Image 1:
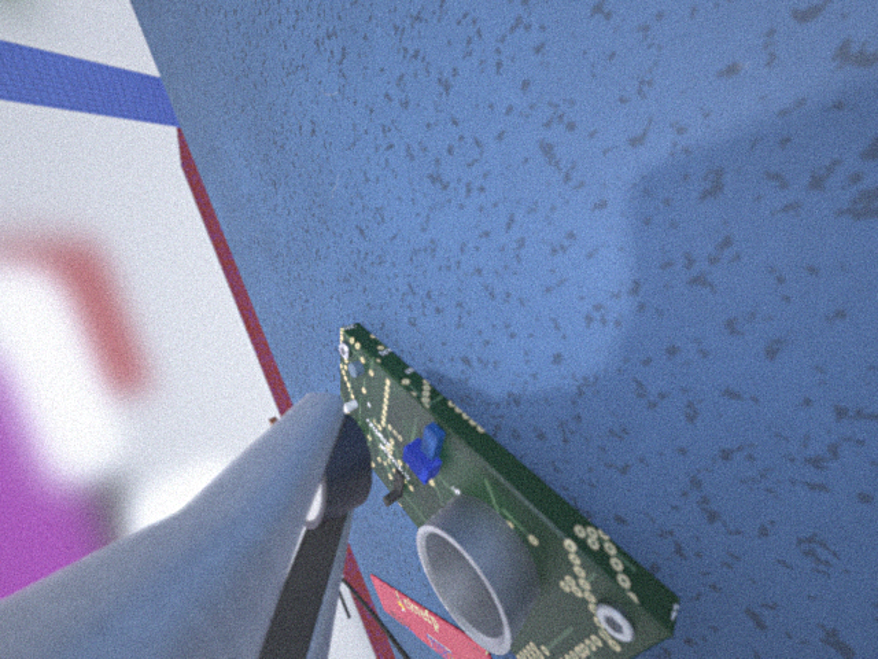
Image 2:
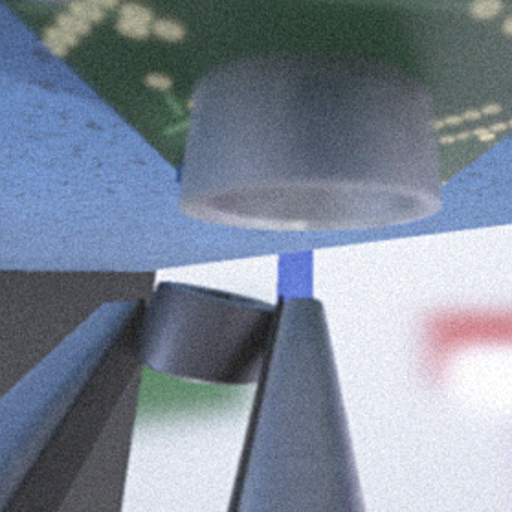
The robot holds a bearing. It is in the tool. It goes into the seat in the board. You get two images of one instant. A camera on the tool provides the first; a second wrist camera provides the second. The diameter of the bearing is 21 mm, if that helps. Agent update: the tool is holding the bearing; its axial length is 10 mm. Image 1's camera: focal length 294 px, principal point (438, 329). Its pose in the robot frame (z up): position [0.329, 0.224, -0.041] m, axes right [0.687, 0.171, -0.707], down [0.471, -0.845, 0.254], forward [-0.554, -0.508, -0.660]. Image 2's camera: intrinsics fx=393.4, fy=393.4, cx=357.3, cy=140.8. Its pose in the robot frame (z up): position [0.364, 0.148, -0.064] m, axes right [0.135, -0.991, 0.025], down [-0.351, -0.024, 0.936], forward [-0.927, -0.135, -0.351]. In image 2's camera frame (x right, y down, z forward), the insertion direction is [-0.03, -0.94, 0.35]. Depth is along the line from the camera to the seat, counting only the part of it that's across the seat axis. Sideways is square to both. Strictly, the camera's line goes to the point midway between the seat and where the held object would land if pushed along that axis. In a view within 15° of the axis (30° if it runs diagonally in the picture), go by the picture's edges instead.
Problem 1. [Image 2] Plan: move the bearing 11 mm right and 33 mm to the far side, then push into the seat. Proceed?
No. That move goes the wrong way. Tilt the bearing's tail end 14 degrees right and 4 degrees to the near side, pivoting on its leading end. Shift the bearing 11 mm right and 33 mm to the near side. Then guide it straight in.
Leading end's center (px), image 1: (345, 457)
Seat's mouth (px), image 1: (456, 586)
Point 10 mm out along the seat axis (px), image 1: (421, 629)
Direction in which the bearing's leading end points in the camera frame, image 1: [0.67, -0.02, 0.74]
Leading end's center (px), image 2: (223, 295)
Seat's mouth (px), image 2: (314, 213)
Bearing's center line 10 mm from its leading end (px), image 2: (202, 361)
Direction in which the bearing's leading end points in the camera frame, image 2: [0.23, -0.91, 0.33]
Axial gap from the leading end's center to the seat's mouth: 8 mm
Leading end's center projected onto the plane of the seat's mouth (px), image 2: (227, 246)
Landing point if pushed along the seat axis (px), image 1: (375, 440)
